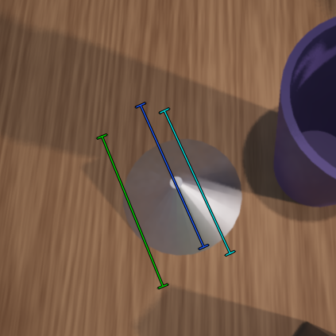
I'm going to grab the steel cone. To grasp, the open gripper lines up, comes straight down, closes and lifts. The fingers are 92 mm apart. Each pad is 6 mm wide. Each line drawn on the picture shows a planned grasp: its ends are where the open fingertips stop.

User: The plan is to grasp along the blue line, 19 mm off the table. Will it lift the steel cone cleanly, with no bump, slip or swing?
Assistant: No
